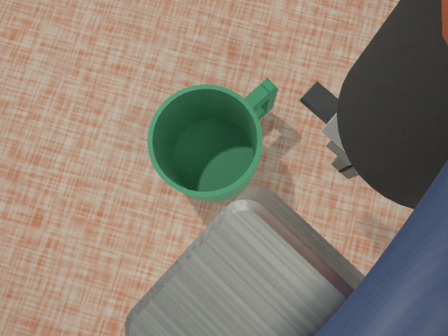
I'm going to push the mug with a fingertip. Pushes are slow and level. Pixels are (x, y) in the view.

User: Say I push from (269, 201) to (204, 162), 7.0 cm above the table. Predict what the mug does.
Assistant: It slides, and turns clockwise by about 15° (seen from above).
